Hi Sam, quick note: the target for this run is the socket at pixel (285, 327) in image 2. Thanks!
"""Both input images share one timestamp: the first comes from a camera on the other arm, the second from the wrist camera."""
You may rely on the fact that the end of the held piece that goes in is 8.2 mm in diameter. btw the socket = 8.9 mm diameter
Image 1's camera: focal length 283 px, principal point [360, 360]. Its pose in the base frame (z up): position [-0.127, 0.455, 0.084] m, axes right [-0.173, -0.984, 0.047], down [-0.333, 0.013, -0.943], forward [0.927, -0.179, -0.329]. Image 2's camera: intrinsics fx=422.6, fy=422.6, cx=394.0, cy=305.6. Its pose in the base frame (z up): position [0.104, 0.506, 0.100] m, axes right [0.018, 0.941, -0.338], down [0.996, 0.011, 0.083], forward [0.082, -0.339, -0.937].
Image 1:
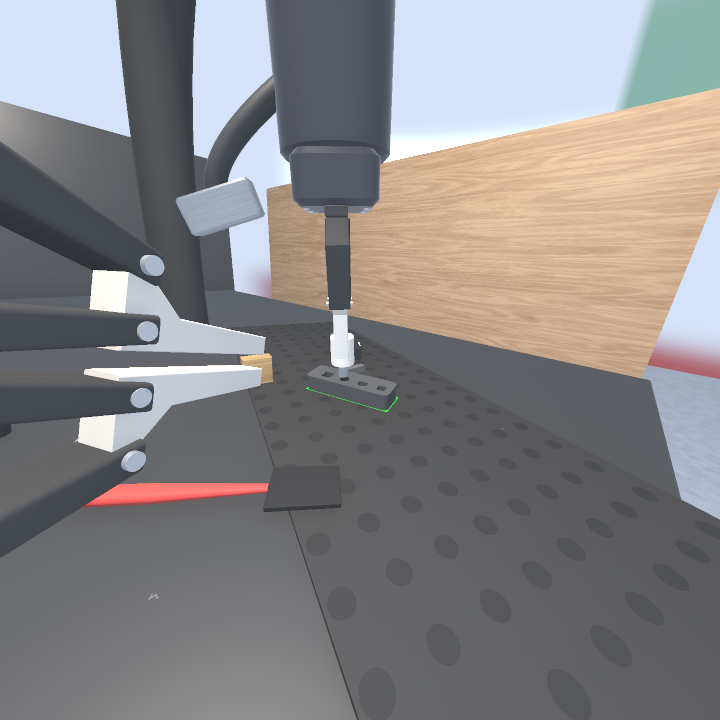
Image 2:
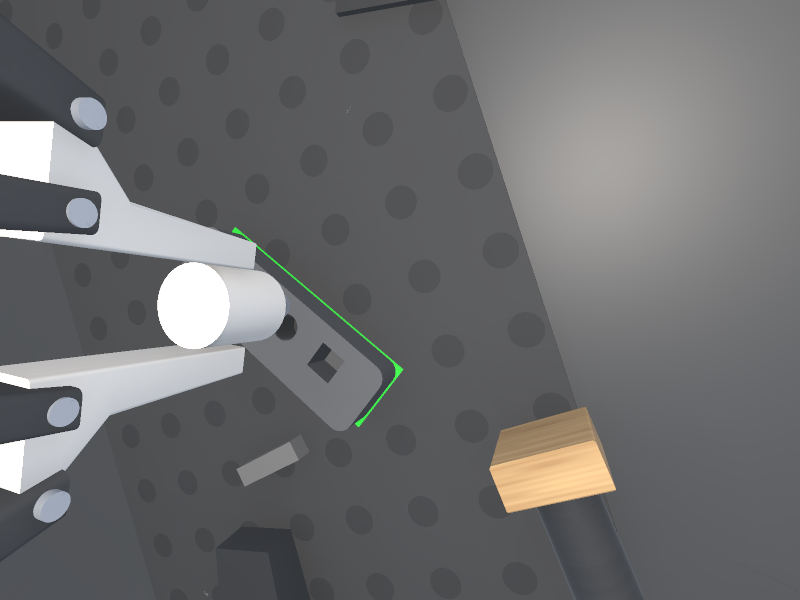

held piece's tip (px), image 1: [343, 375]
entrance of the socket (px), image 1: [344, 378]
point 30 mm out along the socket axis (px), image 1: [344, 350]
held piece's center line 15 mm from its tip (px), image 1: [342, 361]
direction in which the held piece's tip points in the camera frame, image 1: [0.00, 0.91, 0.42]
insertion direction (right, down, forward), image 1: [0.00, 0.91, 0.42]
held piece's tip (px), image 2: [279, 305]
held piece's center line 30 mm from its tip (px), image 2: [217, 305]
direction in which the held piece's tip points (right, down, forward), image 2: [0.28, 0.00, 0.96]
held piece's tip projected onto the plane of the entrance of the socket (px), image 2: [291, 305]
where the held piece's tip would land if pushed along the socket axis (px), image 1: [343, 382]

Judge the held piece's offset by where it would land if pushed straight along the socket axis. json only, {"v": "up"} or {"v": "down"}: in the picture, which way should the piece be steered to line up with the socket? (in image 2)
{"v": "down"}

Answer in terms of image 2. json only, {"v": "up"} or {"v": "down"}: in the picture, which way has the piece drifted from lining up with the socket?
{"v": "up"}

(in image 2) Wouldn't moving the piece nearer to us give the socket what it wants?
No

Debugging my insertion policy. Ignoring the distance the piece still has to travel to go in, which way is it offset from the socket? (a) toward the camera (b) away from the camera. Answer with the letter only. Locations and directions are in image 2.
a
